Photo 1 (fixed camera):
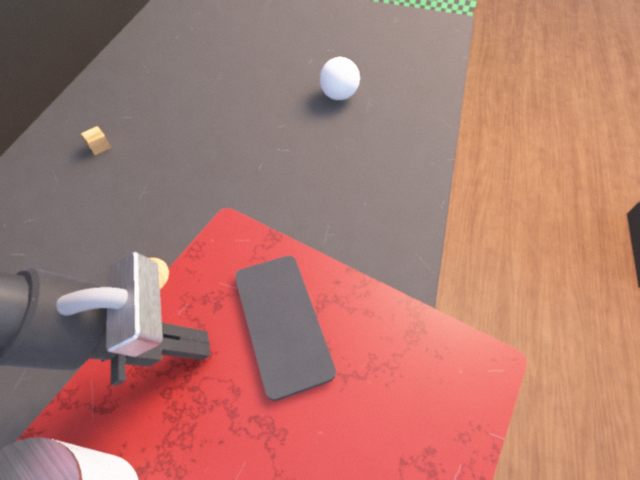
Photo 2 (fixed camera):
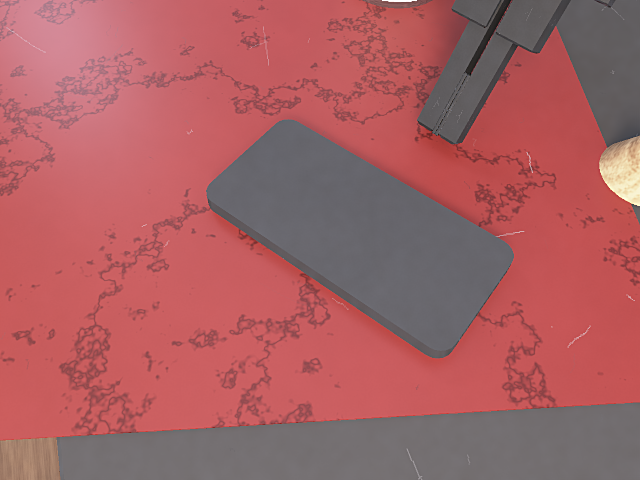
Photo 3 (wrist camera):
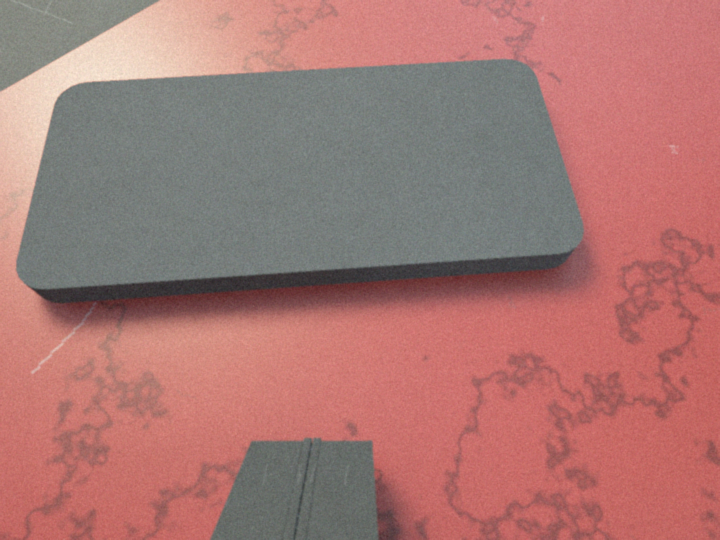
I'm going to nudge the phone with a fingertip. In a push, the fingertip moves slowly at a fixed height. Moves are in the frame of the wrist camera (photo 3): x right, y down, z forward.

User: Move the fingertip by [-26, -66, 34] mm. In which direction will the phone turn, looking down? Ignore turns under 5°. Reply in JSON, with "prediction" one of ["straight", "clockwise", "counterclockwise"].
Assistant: {"prediction": "clockwise"}
